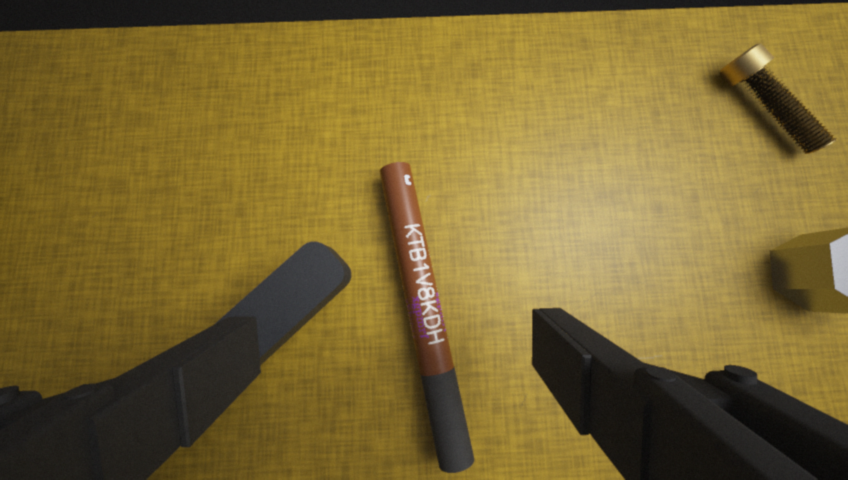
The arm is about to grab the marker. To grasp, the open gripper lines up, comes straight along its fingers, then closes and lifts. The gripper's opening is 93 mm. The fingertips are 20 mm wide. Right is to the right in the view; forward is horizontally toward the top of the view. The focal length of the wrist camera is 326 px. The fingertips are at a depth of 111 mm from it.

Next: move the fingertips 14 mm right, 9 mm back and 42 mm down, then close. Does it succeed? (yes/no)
yes
